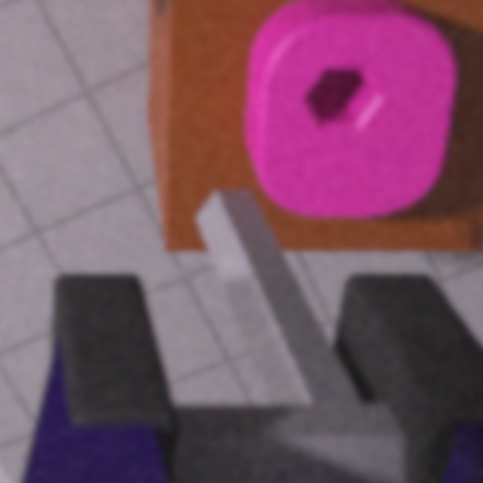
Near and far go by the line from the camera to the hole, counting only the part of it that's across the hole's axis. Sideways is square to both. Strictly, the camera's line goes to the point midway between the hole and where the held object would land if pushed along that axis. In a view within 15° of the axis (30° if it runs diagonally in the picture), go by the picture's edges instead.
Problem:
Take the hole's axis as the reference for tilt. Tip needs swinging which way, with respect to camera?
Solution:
Away from the camera.

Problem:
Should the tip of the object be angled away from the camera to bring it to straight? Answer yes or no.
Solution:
yes

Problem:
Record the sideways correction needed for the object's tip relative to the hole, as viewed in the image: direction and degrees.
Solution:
Right, 4°

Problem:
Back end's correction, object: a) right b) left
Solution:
b

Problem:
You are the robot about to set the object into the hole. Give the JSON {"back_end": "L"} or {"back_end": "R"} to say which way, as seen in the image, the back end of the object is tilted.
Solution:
{"back_end": "R"}

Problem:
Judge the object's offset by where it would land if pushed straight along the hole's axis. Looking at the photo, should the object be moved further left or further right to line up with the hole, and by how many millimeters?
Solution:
Further right, 17 mm

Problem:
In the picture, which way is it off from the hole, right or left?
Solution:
left

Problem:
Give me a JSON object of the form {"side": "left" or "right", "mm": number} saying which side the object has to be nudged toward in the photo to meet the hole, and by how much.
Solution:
{"side": "right", "mm": 17}
